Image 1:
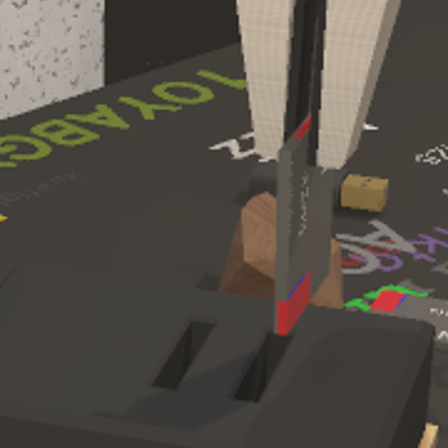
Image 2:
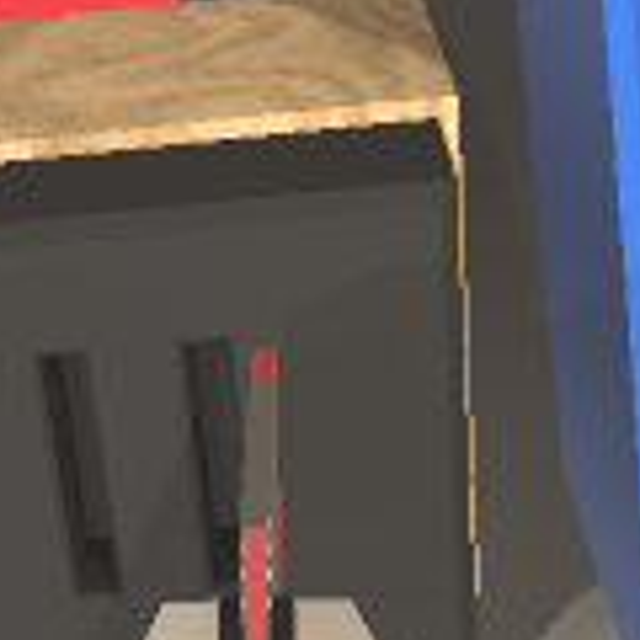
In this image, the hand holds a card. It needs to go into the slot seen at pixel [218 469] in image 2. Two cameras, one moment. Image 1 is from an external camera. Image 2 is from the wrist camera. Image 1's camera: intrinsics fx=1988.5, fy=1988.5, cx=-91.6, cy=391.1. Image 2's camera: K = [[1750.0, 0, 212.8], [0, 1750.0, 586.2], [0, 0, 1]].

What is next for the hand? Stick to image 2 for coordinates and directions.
Roll the card 5 degrees anticlockwise, as seen from its rear end. Shift the card 4 mm to the left and 5 mm away from the viewer. Then guide it straight in.
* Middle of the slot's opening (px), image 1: (262, 363)
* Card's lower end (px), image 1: (302, 303)
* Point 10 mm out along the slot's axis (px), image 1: (265, 309)
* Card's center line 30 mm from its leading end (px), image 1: (307, 134)
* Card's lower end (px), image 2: (266, 469)
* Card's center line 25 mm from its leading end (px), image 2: (259, 617)
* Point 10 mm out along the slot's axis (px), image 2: (216, 517)
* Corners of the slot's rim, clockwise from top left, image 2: (181, 346), (225, 342), (253, 583), (212, 587)
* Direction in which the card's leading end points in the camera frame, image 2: [0.05, -0.52, 0.85]
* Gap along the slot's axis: 10 mm
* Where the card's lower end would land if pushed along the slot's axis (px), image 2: (267, 423)
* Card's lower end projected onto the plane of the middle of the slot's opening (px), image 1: (299, 356)
